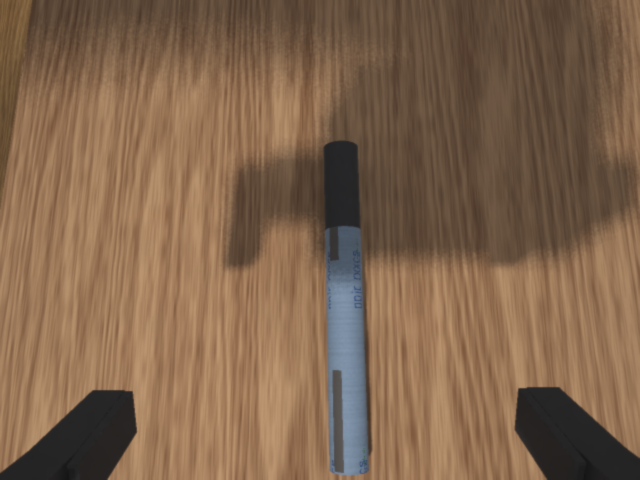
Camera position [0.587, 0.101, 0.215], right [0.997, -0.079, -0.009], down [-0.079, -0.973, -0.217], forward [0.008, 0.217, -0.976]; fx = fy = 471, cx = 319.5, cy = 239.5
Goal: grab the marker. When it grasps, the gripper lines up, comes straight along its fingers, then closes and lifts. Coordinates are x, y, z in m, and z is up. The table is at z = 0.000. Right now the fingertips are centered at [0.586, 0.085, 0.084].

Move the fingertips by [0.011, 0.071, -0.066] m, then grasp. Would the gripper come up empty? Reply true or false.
true

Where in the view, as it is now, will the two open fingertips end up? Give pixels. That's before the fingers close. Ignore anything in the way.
[222, 216] and [453, 214]

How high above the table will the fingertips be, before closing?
0.018 m
